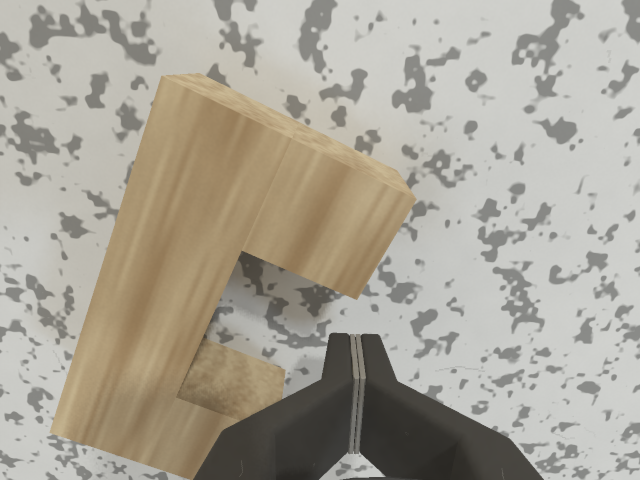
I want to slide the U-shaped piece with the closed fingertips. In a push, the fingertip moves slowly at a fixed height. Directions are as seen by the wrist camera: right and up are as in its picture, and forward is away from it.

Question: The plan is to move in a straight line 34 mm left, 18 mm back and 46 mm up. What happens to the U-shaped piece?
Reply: It slides, and turns counterclockwise by about 30° (seen from above).
